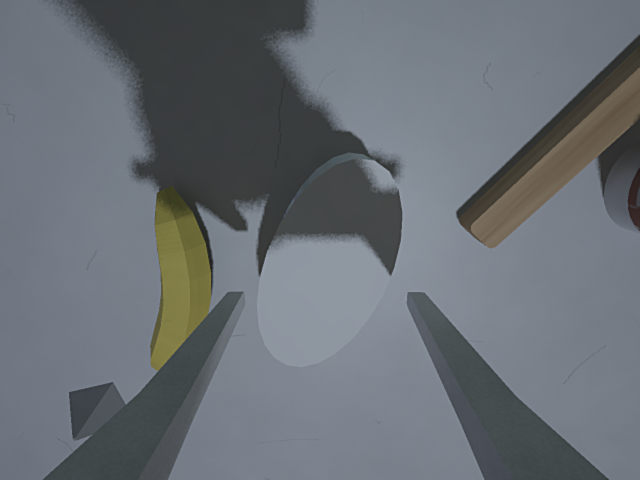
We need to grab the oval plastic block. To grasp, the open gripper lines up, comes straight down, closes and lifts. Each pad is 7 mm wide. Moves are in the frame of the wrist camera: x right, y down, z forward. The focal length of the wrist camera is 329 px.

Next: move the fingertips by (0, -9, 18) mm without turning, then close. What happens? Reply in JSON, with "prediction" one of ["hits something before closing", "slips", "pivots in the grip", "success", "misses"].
{"prediction": "success"}

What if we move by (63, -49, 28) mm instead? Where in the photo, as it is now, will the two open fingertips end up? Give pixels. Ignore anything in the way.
(383, 190) and (517, 190)

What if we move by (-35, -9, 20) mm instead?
(182, 270) and (322, 270)

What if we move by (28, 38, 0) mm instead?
(313, 389) and (476, 390)

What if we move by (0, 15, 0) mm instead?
(245, 333) and (407, 334)

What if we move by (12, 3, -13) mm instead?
(270, 310) and (449, 311)

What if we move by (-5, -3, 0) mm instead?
(232, 289) and (394, 289)

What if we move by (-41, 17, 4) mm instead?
(152, 335) and (308, 336)
